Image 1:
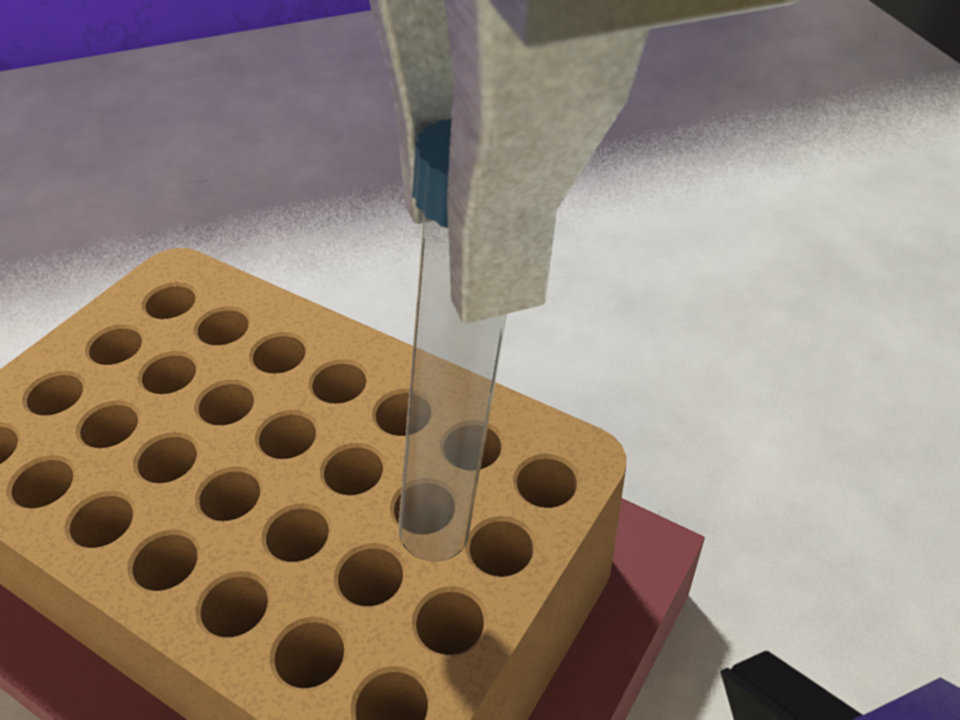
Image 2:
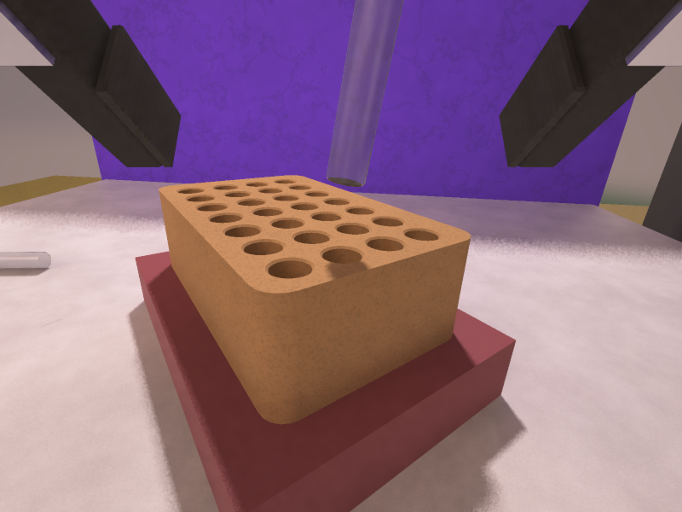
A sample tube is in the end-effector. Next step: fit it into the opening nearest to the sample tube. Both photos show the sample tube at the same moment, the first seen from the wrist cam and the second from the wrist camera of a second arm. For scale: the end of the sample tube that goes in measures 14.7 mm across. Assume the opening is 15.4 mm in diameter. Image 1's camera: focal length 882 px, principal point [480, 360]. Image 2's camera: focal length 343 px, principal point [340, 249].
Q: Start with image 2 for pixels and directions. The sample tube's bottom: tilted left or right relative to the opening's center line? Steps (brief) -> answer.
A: Bottom at [345, 181]
50 mm back along its center line: [374, 27]
If it were straight, that would be at [351, 24]
The difference has a component of 23.3 px right
At about 3.15 px/mm, that's 23.3 / 3.15 = 7.4 mm
Its upper end leans asin(7.4 / 50) = 9° that way, so its bottom points left
So: Left

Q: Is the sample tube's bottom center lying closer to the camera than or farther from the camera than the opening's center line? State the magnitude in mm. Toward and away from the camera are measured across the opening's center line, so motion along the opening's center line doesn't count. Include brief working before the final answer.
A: Image 2: bottom at [345, 181], opening at [342, 254]
Image 1: bottom at [433, 534], opening at [449, 620]
Let g be the gap along the axis, d the offset away from image 2's camera, and s the offset to the right in image 2
s ≈ 0.1 mm
In image 2 it looks 26.9 mm out along the axis: 0.92 g + 0.39 d = 26.9
In image 1 it looks 17.6 mm out along the axis: 0.46 g + 0.86 d + 0.21 s = 17.6
Solving: g = 26.6 mm, d = 6.2 mm
So: Farther, 6.2 mm
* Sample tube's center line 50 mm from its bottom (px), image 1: [455, 360]
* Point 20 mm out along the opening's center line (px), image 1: [444, 575]
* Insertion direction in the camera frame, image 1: [0.03, 0.69, 0.72]
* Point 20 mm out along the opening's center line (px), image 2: [344, 203]
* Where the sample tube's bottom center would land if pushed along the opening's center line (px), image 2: [342, 248]
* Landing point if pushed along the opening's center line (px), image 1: [441, 597]

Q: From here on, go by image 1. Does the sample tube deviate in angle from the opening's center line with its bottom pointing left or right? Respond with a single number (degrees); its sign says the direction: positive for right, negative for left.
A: -8
